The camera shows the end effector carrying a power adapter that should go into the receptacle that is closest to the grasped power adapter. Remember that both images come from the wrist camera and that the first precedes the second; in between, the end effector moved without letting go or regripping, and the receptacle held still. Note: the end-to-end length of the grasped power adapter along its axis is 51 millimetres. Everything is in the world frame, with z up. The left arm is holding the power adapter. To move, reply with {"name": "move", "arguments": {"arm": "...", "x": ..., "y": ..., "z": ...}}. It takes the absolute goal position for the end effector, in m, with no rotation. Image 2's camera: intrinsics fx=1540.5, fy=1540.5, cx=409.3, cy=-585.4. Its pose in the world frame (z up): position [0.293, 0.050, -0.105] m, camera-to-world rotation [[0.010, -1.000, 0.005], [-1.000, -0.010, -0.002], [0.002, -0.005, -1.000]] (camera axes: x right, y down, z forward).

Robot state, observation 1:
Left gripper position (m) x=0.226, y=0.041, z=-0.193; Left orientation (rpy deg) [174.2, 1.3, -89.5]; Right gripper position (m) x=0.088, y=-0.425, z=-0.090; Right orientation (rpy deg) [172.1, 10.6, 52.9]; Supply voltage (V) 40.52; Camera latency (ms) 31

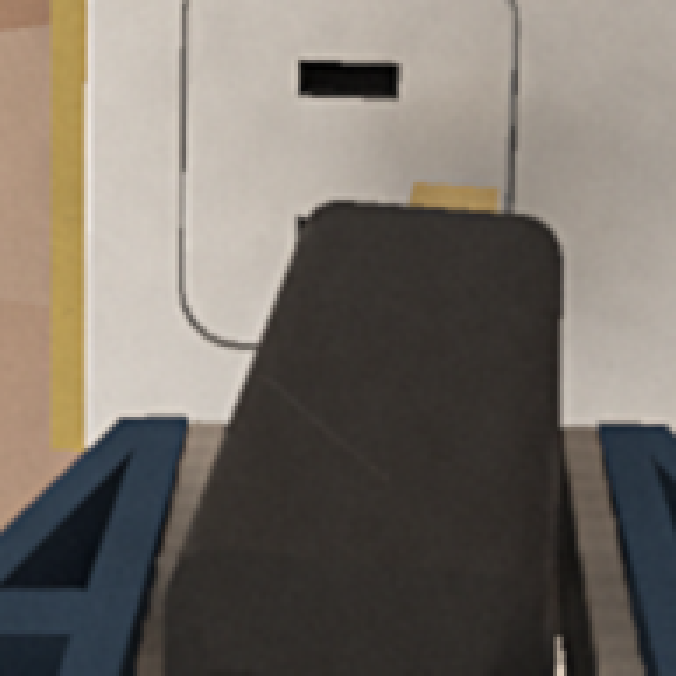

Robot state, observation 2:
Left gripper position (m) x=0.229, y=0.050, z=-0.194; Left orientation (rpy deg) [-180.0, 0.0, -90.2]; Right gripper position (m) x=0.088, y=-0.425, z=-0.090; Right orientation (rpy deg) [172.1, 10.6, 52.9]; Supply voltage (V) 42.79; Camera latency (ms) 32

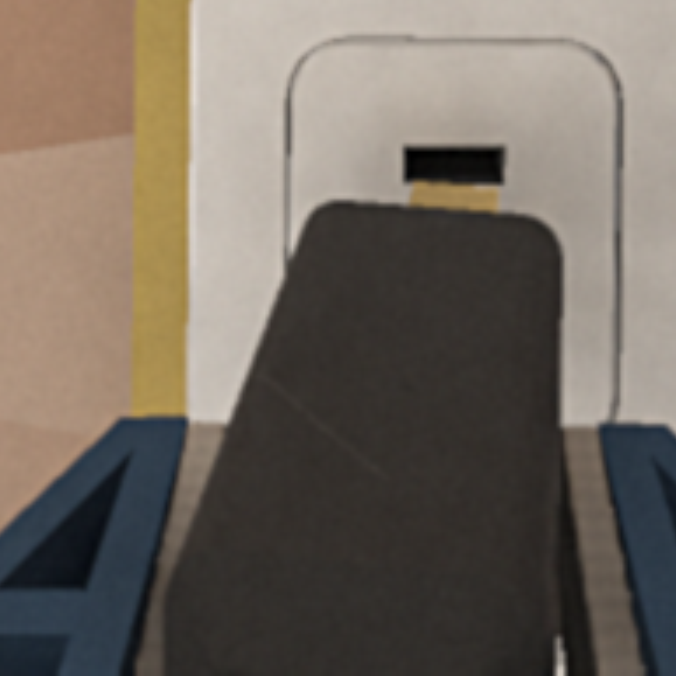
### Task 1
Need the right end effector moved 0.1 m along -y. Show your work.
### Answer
Now at x=0.088, y=-0.425, z=-0.090
Move by x=0.000, y=-0.100, z=0.000
x: 0.088 + 0.000 = 0.088
y: -0.425 - 0.100 = -0.525
z: -0.090 + 0.000 = -0.090
=> {"name": "move", "arguments": {"arm": "right", "x": 0.088, "y": -0.525, "z": -0.090}}
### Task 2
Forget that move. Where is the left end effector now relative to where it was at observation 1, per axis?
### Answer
x=0.003, y=0.009, z=-0.001
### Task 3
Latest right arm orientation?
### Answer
[172.1, 10.6, 52.9]
